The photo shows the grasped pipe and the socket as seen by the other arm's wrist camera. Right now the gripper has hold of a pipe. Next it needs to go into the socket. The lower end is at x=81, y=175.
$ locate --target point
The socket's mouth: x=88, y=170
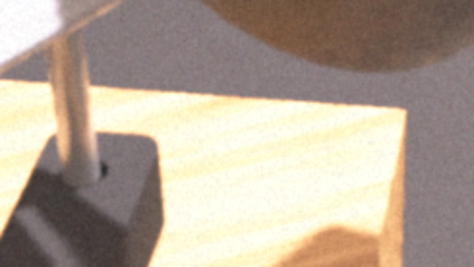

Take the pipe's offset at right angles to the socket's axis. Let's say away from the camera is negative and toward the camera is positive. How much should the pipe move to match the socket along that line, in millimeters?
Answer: -2 mm
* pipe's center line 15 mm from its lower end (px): x=72, y=103
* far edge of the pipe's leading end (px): x=80, y=164
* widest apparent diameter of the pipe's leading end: 37 px
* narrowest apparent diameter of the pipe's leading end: 21 px
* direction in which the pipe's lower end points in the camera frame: [0.03, 0.76, 0.65]
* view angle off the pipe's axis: 55 degrees
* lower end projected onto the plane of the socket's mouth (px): x=81, y=176
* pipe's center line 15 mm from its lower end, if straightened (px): x=72, y=103
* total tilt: 0 degrees
